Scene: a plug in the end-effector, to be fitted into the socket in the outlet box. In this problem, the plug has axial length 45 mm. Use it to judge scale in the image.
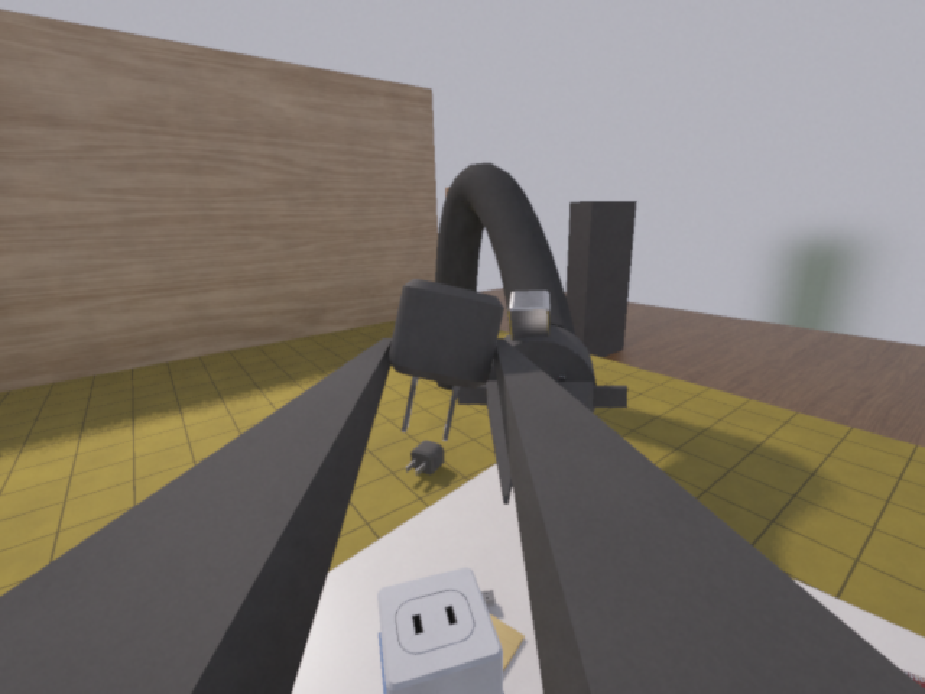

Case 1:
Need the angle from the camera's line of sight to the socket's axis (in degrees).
40°
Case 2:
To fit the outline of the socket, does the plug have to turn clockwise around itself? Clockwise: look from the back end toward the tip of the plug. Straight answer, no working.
No
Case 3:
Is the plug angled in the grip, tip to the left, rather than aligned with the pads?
Yes
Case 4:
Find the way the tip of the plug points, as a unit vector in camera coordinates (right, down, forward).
[-0.21, 0.98, 0.06]
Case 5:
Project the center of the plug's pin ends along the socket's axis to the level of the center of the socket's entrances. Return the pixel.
(436,633)
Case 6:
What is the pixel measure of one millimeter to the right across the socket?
2.7
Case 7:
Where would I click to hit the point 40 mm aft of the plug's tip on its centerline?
(452,306)
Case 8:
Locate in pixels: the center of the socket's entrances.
(434,619)
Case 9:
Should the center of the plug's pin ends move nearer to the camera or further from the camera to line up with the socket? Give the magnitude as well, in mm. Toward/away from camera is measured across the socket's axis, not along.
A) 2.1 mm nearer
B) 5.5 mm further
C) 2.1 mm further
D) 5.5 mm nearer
B
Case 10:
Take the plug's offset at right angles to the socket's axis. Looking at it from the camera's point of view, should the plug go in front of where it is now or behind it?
behind
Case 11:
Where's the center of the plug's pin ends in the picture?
(424,434)
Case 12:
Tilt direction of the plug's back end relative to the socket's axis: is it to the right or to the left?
Right
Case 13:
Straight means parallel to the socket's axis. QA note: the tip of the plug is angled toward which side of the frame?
Left
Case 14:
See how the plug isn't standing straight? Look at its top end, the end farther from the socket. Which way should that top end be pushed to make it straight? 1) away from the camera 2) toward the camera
2
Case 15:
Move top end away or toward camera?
toward
